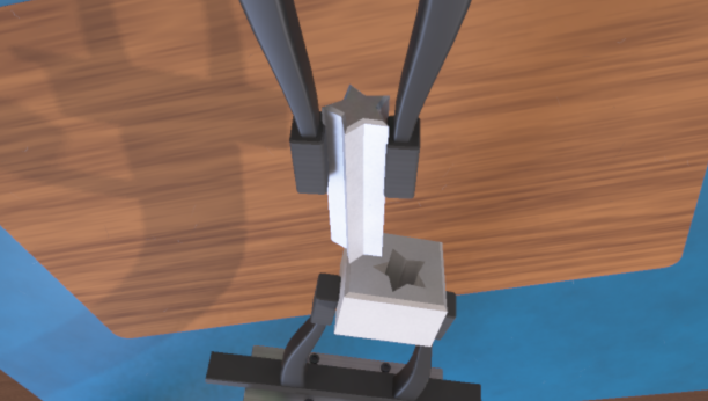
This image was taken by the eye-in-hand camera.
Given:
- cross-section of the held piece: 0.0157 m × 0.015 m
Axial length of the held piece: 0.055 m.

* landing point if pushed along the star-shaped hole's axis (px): (352, 271)
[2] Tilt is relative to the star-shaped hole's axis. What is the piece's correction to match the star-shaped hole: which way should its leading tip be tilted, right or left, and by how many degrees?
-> Left, 7 degrees
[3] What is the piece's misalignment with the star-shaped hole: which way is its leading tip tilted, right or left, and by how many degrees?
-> Right, 7 degrees
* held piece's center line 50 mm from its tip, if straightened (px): (397, 100)
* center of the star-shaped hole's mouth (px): (401, 270)
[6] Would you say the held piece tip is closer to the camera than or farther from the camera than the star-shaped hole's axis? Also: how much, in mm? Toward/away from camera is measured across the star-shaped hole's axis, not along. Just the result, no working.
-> closer, 6.7 mm
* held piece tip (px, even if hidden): (359, 242)
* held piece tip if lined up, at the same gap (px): (411, 242)
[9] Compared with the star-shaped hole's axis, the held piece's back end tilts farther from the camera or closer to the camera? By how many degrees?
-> closer, 13 degrees
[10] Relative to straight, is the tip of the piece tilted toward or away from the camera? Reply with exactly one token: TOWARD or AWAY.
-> AWAY
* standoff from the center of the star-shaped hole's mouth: 13.3 mm
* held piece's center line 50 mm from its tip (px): (358, 122)
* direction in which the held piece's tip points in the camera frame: [-0.05, 0.53, 0.85]
